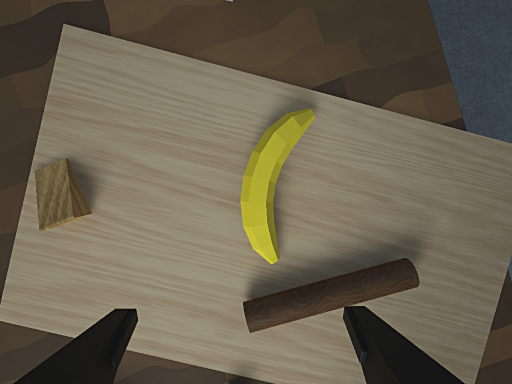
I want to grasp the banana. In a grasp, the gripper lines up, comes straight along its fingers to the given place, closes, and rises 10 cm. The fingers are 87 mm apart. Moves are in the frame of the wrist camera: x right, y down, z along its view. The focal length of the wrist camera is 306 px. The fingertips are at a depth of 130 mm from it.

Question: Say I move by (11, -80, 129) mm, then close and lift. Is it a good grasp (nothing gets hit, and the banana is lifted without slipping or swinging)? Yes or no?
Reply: No
